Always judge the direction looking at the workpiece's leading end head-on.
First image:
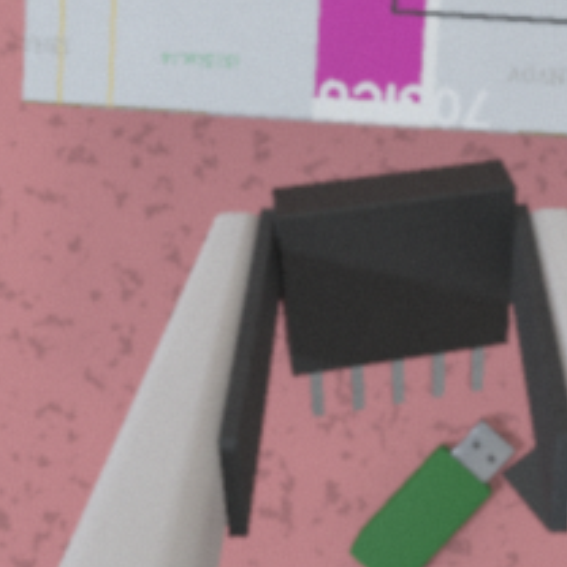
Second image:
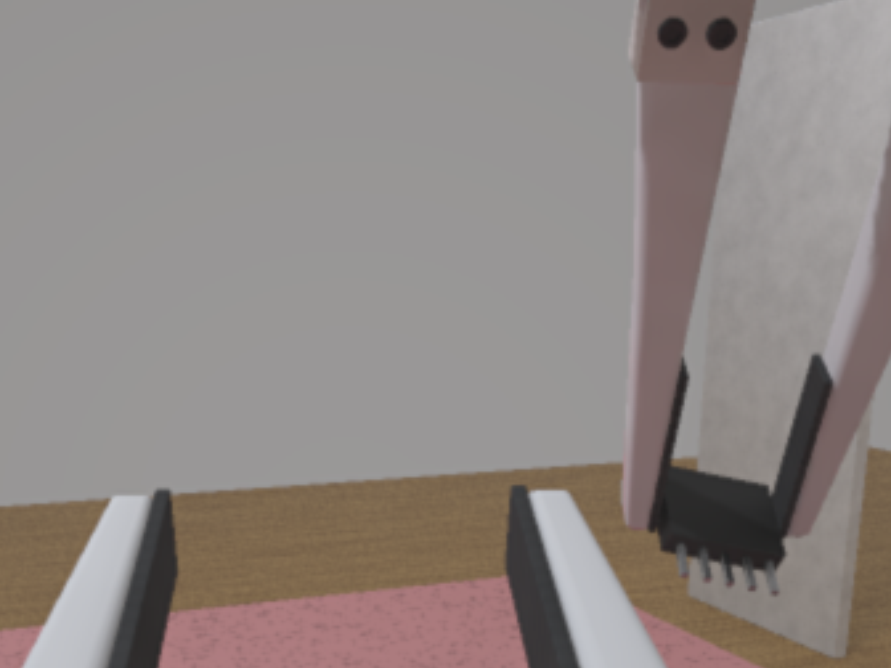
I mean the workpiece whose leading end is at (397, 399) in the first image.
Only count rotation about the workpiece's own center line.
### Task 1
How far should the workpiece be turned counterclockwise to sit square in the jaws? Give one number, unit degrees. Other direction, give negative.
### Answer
+12
